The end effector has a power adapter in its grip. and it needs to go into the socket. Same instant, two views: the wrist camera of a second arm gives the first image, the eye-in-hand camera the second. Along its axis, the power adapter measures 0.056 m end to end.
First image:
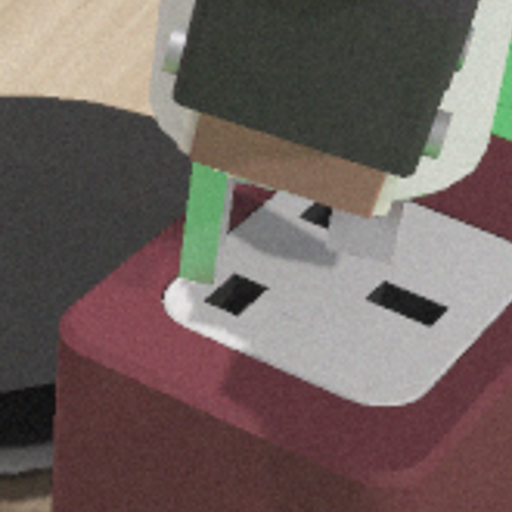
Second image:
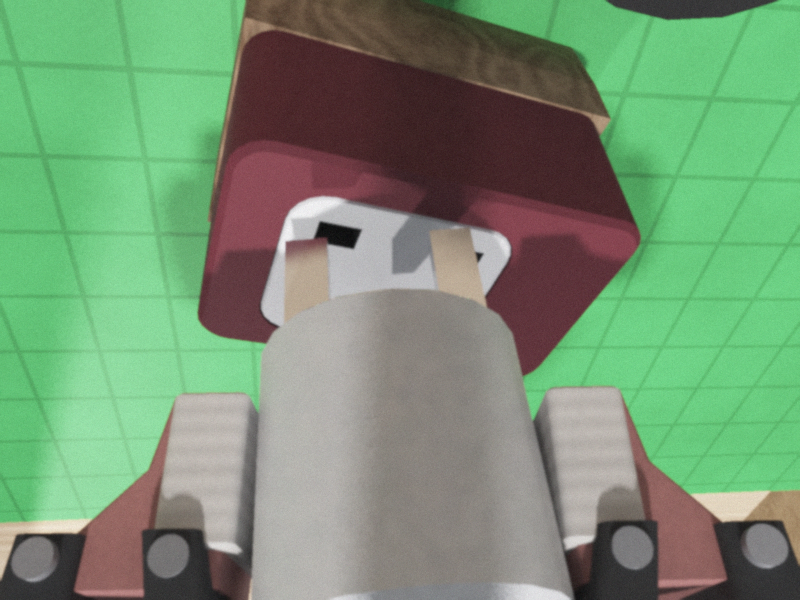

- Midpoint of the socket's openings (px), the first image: (351, 280)
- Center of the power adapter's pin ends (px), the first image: (299, 236)
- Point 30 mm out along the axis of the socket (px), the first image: (382, 61)
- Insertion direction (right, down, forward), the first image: [-0.06, 0.79, 0.61]
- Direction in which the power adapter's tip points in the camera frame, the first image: [-0.10, 0.79, 0.60]
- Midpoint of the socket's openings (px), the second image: (382, 283)
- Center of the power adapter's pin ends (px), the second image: (380, 279)
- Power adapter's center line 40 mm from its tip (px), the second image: (402, 513)
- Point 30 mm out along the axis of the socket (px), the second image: (394, 432)
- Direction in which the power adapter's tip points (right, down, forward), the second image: [-0.09, -0.78, 0.62]
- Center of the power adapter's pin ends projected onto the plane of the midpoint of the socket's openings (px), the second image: (378, 257)
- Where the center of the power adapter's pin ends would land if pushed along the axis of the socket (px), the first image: (294, 272)

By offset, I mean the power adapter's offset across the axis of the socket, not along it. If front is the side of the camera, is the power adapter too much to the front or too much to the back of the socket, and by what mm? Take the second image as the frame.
Too much to the front, 6.9 mm.

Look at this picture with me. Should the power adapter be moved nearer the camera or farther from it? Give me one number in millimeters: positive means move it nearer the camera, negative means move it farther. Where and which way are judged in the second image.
-6.9 mm

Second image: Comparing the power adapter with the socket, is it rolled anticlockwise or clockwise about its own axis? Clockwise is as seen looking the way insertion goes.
Anticlockwise

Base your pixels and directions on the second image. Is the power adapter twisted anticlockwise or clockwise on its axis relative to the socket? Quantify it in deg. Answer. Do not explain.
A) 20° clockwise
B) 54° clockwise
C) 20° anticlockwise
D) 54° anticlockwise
C

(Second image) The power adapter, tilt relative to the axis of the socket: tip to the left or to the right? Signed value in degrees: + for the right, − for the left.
-1

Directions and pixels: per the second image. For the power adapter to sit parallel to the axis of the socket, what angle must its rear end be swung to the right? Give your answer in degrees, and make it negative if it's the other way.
-1

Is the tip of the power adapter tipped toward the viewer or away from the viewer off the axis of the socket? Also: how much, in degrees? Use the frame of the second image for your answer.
Toward, 2°

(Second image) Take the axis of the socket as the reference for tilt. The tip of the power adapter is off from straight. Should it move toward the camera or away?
away

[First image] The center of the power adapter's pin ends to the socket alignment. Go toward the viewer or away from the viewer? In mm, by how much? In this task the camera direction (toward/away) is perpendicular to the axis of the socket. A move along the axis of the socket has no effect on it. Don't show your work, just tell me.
Toward, 0.2 mm

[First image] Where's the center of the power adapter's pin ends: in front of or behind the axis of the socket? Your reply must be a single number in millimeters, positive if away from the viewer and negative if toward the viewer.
0.2

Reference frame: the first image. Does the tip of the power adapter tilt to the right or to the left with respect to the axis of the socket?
Left

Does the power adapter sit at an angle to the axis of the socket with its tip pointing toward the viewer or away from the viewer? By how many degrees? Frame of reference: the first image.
Toward, 1°

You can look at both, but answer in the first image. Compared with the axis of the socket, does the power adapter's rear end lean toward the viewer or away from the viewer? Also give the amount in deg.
Away, 1°
